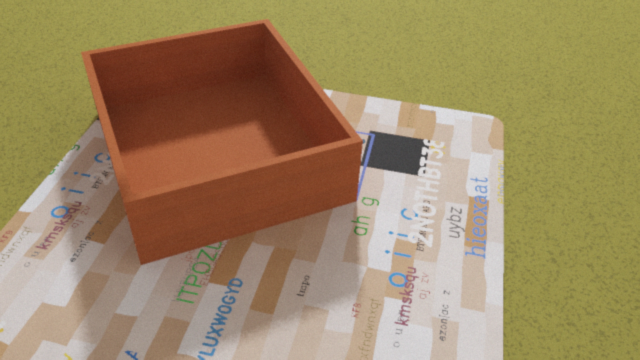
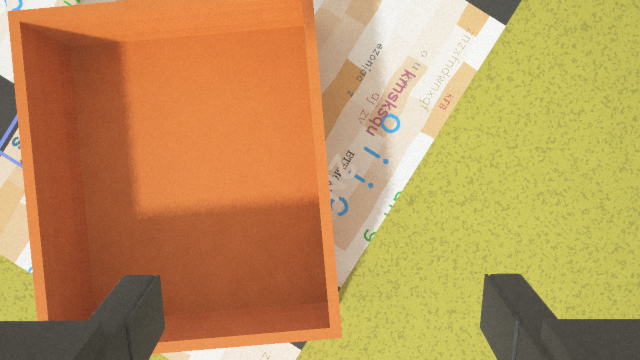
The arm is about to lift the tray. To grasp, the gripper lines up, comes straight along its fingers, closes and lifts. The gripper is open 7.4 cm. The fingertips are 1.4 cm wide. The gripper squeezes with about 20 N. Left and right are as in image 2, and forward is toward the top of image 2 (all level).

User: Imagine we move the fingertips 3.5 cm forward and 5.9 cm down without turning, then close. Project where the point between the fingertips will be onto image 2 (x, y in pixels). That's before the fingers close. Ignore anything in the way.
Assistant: (322, 157)

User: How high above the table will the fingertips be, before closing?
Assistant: 4.5 cm

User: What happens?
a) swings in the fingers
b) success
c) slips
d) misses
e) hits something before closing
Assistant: d
